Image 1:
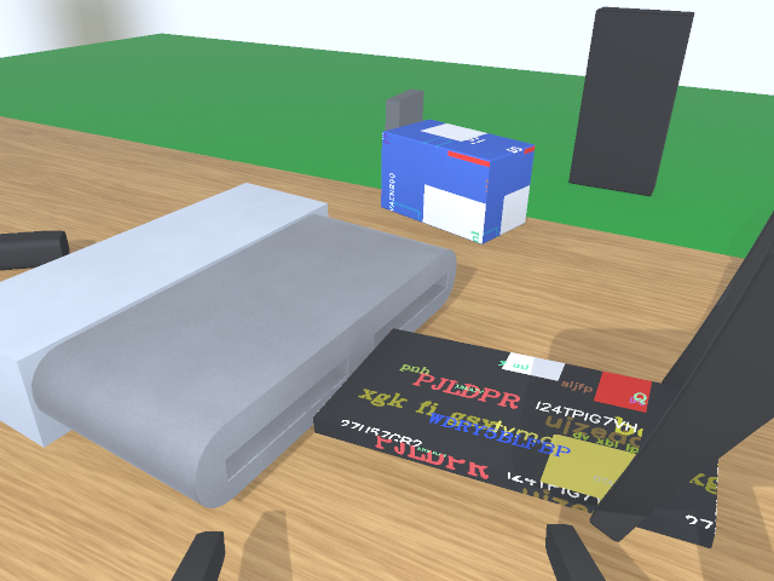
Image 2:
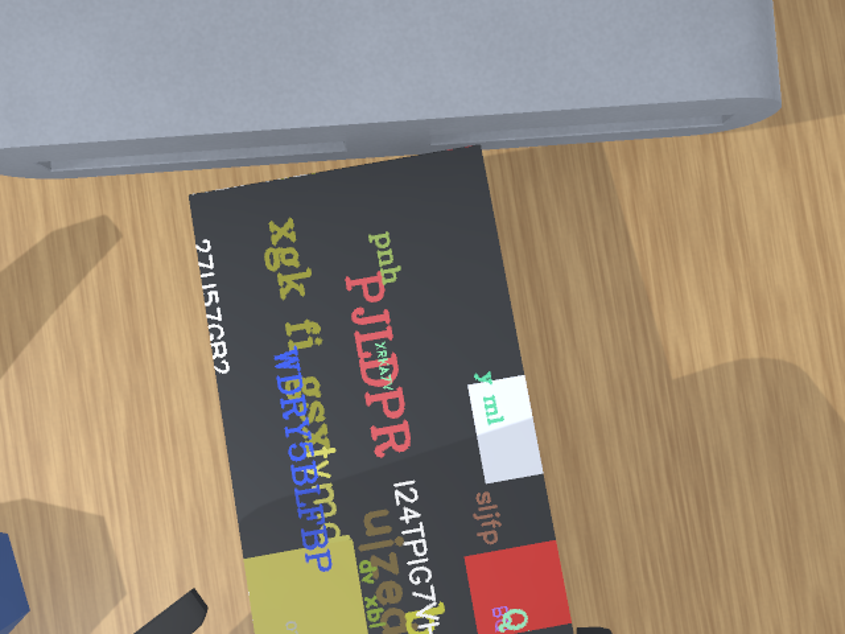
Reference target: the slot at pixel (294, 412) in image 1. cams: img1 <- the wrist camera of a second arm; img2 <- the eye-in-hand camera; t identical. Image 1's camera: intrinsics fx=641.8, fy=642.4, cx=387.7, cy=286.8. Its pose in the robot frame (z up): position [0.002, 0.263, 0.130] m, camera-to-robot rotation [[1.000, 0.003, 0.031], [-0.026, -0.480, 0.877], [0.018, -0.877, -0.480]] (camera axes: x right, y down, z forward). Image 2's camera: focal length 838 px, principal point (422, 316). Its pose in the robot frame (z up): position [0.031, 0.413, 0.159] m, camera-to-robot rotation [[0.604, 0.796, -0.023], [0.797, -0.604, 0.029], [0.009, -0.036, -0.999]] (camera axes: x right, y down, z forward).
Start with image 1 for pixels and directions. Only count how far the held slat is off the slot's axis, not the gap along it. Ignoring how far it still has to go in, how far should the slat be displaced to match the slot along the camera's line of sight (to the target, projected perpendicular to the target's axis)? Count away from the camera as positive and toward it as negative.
-18 mm
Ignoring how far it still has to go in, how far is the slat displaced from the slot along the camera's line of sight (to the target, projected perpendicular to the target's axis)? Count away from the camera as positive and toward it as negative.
+18 mm
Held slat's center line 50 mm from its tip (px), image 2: (385, 461)
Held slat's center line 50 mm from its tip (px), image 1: (520, 415)
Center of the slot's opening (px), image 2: (193, 156)
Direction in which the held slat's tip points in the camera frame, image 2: [-0.18, -0.98, 0.10]
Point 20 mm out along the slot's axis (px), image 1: (354, 439)
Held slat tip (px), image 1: (357, 375)
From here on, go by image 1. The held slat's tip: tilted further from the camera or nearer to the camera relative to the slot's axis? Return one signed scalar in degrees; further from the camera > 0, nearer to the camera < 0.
-1.4
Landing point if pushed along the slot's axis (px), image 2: (334, 147)
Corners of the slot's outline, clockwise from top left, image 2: (34, 162), (342, 141), (345, 150), (51, 171)
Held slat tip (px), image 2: (336, 173)
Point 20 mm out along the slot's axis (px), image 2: (201, 272)
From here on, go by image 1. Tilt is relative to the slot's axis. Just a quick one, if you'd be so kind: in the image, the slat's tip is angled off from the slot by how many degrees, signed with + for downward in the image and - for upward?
+7.1°
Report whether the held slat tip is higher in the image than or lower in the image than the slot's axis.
Higher
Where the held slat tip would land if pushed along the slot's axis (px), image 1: (345, 370)
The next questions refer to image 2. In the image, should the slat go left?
Yes
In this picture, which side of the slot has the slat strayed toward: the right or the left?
It has strayed toward the right.
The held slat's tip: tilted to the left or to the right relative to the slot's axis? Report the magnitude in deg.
Left, 5.2°
